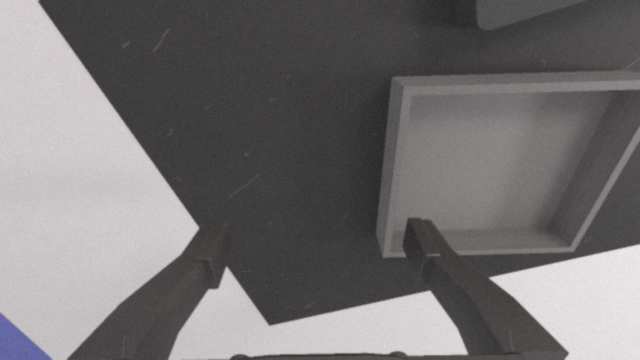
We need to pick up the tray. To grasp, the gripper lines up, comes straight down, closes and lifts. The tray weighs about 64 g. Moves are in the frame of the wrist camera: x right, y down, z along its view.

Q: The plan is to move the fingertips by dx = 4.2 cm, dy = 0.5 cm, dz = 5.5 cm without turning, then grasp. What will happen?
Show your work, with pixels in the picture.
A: Open fingertips: (324, 225) and (444, 224)
Their height above the table: 1.0 cm
Way in: clear.
The fingers overlap it by 1.2 cm from their tips.
Width at the pads: 0.3 cm
Once gripped, the pads press on it head-on.
Weight: about 64 g
Center of mass: (488, 169), 6.8 cm horizontally from the middle of where it's gripped
The pads can hold that.
Answer: It's held firmly, and lifts cleanly.

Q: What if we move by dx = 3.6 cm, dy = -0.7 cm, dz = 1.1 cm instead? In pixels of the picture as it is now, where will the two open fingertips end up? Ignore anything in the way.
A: (314, 214) and (473, 212)

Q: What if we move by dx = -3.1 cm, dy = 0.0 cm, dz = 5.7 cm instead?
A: (210, 217) and (329, 215)
